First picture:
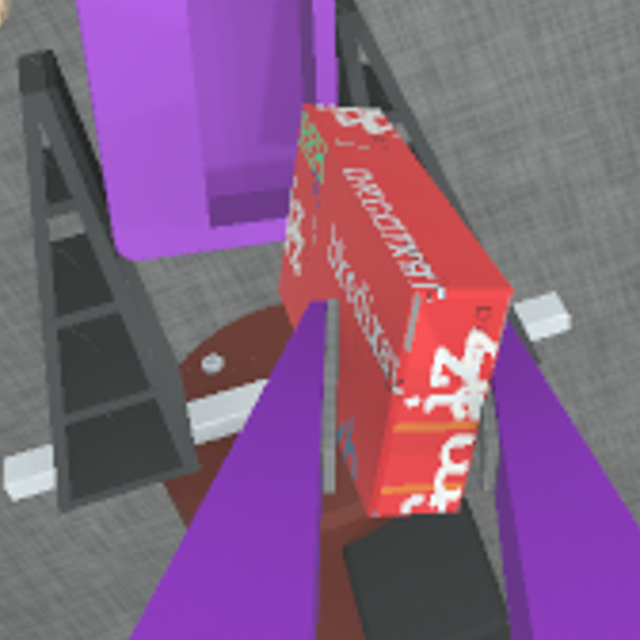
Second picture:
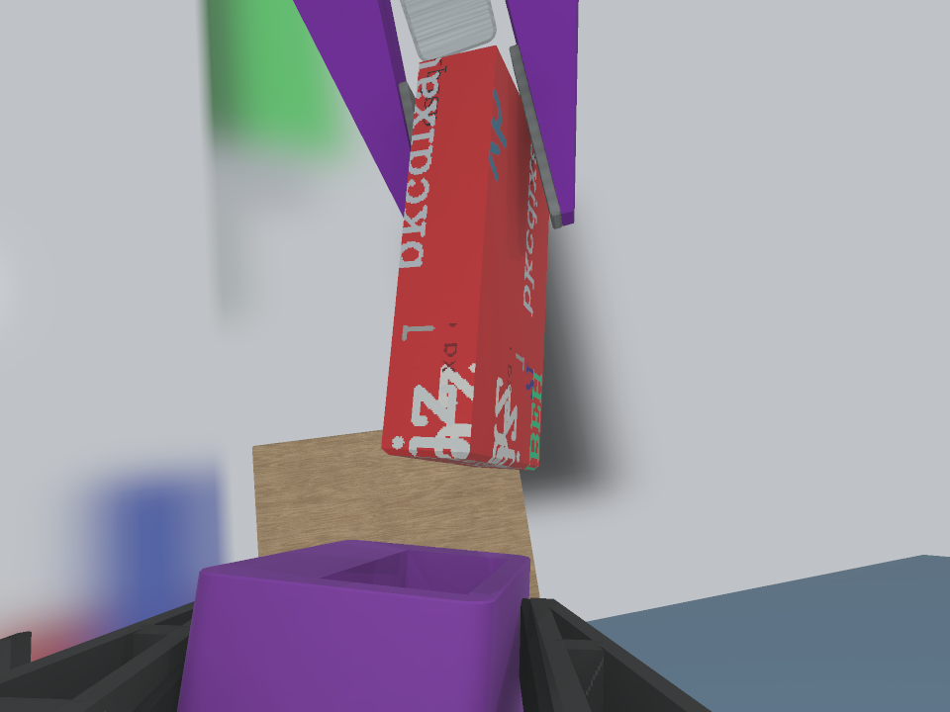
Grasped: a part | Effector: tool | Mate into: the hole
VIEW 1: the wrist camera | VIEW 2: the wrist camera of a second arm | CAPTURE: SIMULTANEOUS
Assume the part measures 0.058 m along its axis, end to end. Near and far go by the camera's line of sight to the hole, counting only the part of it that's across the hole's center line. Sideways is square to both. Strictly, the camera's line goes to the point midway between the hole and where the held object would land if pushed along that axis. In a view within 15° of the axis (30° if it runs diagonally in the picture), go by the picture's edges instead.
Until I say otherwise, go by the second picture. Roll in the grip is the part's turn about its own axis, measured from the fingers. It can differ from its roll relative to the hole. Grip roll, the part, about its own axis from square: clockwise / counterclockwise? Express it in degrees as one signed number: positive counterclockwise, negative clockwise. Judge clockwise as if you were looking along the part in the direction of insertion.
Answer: -9

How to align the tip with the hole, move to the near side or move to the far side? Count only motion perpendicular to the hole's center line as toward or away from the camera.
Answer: far side

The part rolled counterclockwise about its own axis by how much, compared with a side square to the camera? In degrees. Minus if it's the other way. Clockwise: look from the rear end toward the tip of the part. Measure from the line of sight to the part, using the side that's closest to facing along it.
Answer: -21

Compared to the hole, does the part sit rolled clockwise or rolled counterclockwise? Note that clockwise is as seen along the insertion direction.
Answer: clockwise

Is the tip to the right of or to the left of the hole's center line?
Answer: right

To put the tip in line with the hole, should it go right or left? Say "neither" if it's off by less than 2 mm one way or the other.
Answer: left

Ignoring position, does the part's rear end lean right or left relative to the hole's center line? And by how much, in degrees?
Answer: 0°
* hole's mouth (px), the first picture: (258, 112)
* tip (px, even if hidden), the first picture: (326, 201)
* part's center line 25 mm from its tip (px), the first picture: (366, 276)
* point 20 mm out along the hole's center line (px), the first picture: (282, 160)
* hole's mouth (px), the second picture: (430, 567)
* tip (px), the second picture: (470, 463)
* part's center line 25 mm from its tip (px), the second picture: (481, 301)
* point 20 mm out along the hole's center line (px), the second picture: (440, 440)
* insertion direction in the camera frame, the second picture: [-0.07, 0.97, -0.22]
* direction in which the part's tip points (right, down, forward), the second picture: [-0.07, 0.97, -0.22]
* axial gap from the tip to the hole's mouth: 16 mm
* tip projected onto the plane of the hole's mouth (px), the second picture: (463, 580)
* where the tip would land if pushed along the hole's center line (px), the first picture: (304, 160)

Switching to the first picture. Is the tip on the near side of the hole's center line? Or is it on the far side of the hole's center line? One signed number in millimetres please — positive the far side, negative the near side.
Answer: +12
